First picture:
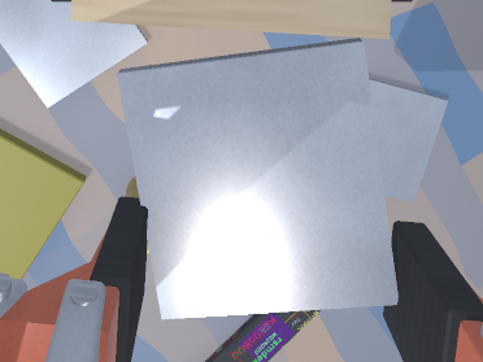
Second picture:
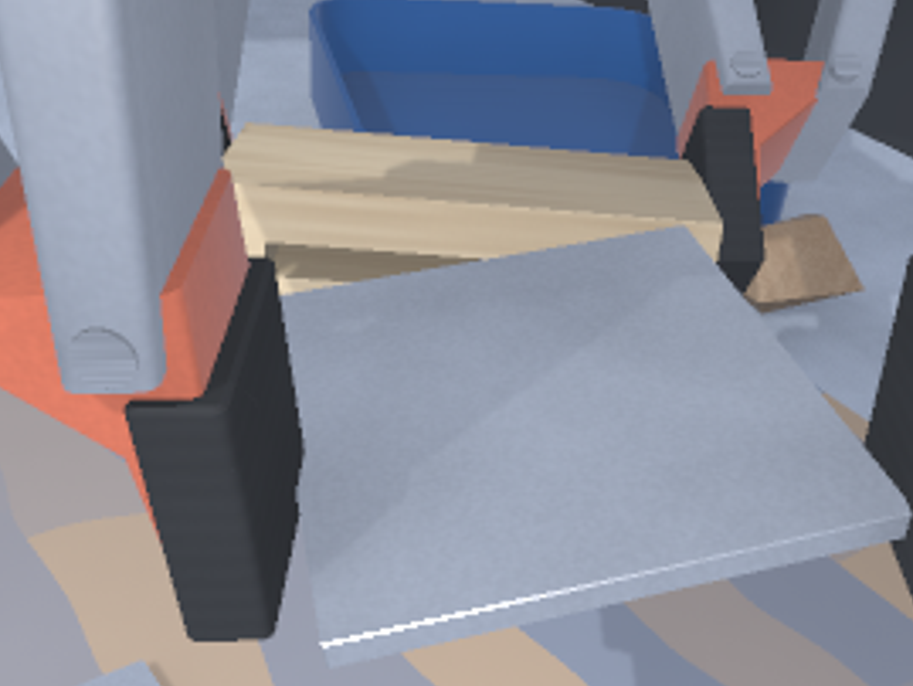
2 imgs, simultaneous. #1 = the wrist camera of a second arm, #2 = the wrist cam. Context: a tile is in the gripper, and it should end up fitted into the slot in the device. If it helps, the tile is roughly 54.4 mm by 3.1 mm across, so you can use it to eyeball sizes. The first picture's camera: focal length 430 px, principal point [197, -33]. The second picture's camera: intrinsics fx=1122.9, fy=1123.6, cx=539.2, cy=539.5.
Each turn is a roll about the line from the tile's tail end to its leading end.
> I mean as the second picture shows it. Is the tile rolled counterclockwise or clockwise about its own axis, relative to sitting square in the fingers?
counterclockwise
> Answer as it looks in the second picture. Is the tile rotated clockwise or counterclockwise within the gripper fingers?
counterclockwise
